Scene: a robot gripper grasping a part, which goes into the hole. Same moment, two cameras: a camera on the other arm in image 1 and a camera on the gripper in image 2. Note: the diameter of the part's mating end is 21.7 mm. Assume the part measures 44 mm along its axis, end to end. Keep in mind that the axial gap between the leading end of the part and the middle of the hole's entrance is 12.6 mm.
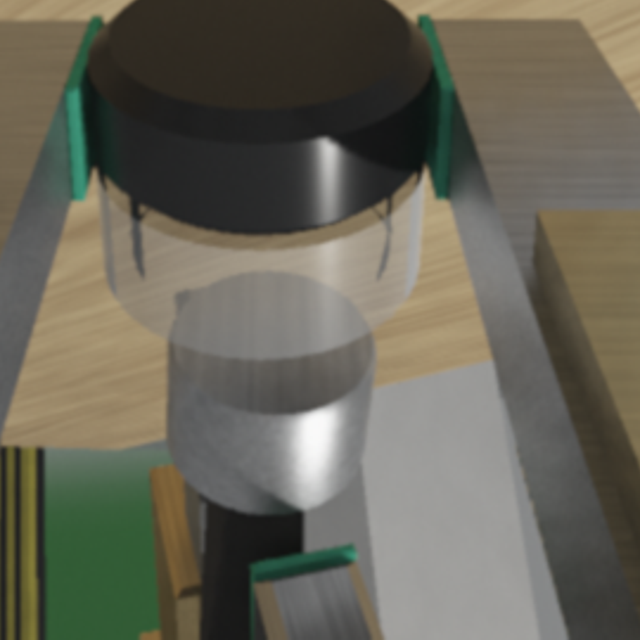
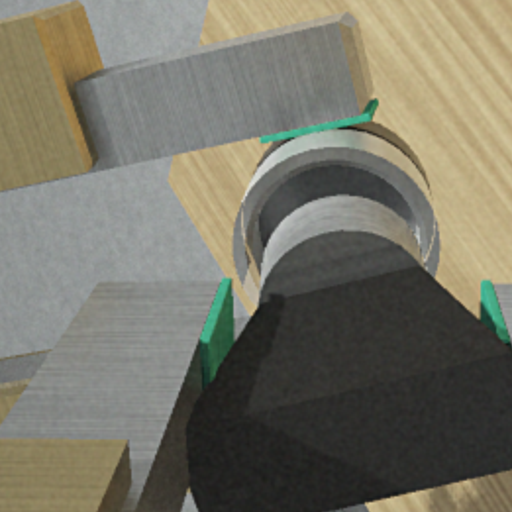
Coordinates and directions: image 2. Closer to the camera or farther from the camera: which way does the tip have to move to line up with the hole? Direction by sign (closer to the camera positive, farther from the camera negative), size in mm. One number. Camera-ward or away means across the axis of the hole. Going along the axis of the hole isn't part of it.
-1.5
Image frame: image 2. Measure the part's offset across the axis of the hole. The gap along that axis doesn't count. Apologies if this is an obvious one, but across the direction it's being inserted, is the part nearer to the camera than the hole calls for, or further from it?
nearer
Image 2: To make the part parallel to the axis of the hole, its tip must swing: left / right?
right
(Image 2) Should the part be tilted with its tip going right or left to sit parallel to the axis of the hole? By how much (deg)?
right, 3°
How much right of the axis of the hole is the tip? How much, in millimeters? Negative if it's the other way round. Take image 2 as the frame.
1.1
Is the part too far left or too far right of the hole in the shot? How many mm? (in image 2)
Right, 1.1 mm
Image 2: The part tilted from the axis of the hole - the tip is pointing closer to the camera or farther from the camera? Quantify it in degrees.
closer, 2°
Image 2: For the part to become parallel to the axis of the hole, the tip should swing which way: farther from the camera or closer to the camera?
farther
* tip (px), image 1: (272, 338)
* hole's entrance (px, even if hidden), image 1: (261, 249)
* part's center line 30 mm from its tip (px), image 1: (258, 529)
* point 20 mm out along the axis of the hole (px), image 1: (262, 402)
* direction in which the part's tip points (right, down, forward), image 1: [0.05, -0.86, -0.51]
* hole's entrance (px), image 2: (336, 248)
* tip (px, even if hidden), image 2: (342, 269)
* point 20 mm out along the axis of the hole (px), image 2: (331, 300)
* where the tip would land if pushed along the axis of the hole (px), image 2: (344, 239)
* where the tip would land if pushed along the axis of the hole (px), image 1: (272, 239)
